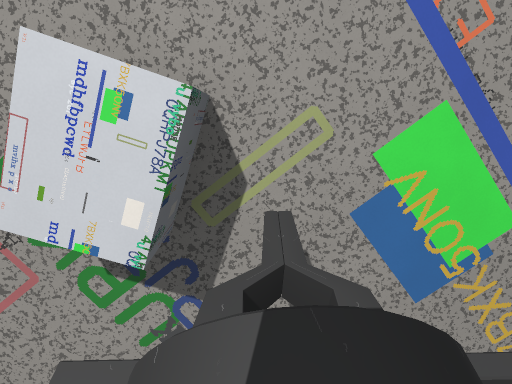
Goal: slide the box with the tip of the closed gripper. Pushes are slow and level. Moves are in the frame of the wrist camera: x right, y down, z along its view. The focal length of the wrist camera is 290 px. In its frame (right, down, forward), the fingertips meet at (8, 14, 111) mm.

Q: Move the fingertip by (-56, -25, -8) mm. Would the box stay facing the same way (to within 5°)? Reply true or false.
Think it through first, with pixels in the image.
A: The push goes from (276, 228) to (121, 160).
In the image, it goes mostly left.
The center of mass is at (115, 153). Projected to the push's height, it's at (108, 155).
The push's line passes through the center of mass.
Pushing left, through the center of mass, slides it with almost no turn.
Answer: true

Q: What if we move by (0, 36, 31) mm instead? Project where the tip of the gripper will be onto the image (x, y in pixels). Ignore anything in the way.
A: (271, 292)
